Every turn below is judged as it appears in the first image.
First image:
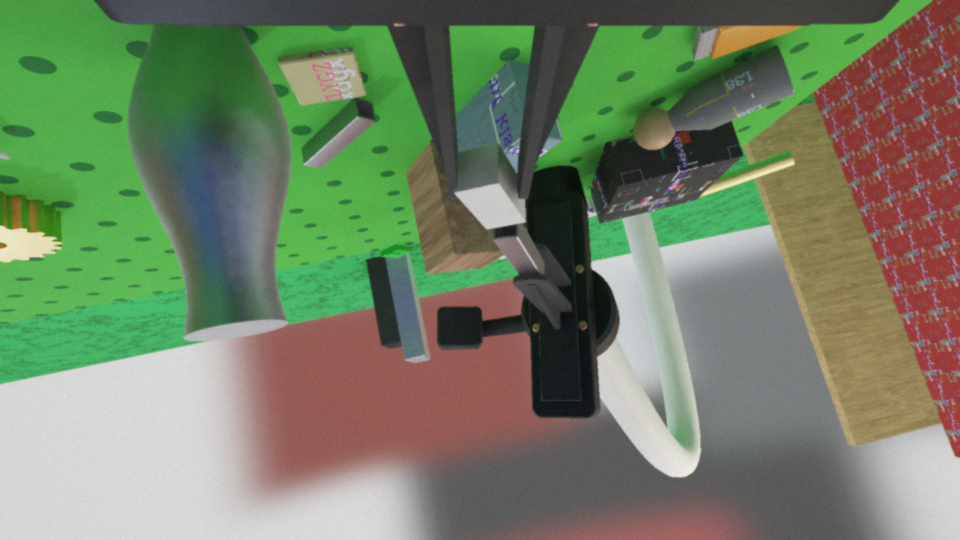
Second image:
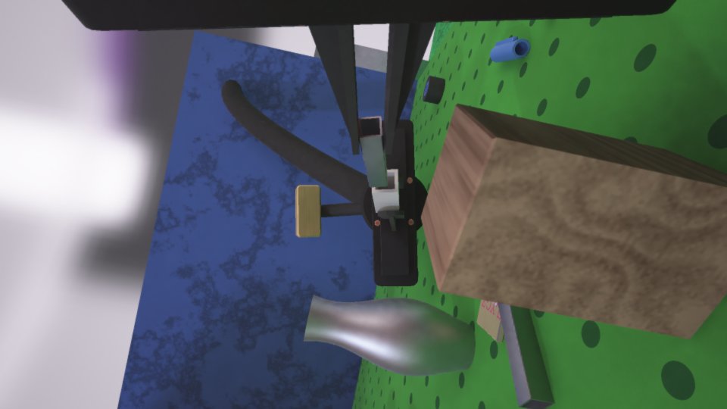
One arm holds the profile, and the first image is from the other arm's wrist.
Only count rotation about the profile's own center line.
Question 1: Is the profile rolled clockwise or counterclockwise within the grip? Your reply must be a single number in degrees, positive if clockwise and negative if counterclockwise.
0
